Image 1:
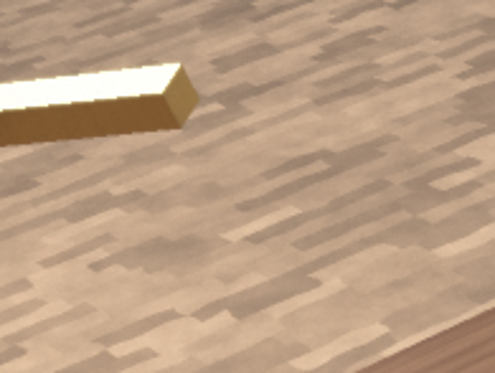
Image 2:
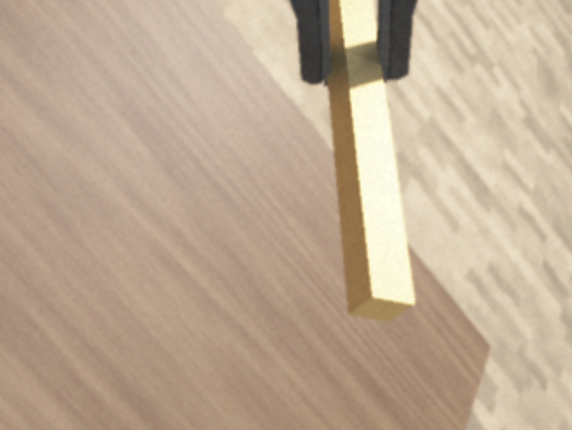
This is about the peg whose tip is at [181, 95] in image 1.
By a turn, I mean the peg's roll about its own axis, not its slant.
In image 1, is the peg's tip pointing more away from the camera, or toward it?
Toward
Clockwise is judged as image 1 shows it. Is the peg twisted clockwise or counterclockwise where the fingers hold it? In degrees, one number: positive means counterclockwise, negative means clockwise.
-30
